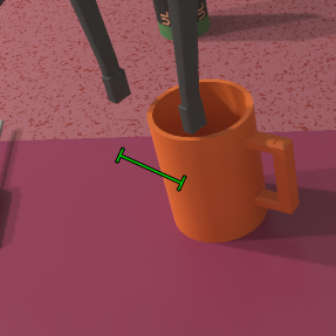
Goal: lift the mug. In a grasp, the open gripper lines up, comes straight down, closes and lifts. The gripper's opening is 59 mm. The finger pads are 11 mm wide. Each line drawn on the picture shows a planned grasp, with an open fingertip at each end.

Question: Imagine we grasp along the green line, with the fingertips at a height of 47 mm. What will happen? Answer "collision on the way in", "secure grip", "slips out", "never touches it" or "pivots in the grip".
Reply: collision on the way in
